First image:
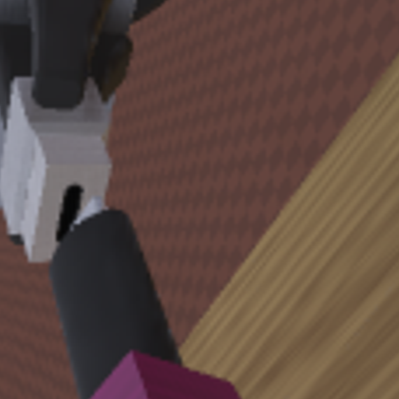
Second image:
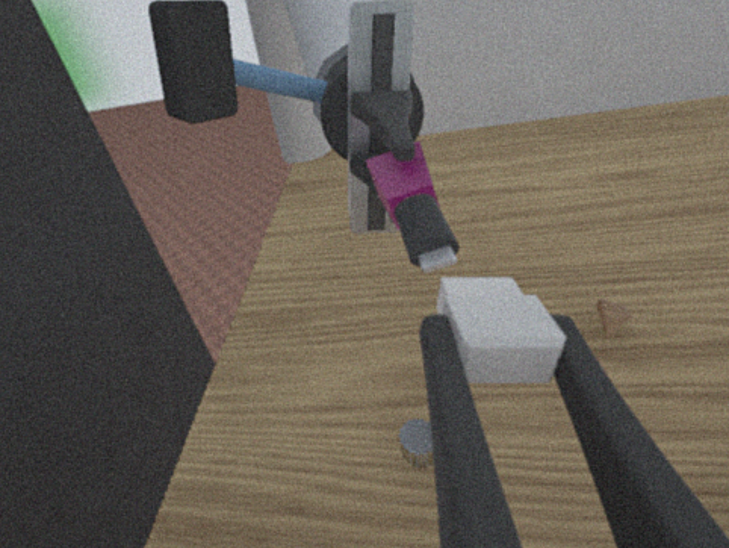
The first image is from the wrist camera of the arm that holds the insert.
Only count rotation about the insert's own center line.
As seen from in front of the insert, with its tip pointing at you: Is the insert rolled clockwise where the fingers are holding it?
No
